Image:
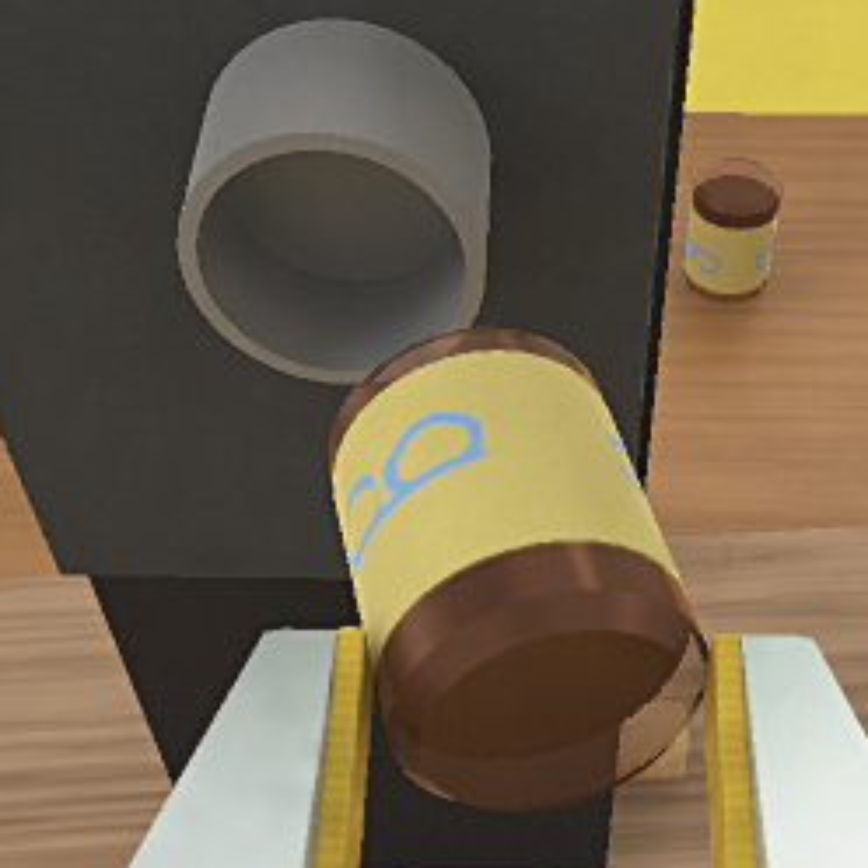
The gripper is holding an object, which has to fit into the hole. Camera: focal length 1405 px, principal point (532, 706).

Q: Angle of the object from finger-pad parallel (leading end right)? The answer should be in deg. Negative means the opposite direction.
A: -14.2

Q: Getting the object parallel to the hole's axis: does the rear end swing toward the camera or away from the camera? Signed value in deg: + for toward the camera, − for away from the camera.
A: -6.9

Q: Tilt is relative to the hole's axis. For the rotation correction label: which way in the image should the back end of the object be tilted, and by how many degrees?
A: Left, 13.3°

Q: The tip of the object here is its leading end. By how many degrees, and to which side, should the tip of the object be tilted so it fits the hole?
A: 13.3° to the right
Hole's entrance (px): (332, 269)
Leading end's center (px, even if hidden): (464, 433)
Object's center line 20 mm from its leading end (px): (513, 586)
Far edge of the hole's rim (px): (327, 369)
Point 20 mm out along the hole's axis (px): (312, 411)
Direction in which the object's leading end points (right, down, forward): [-0.23, -0.76, 0.61]

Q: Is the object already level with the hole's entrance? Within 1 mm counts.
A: No
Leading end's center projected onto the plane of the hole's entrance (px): (473, 281)
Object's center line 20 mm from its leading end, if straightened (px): (454, 604)
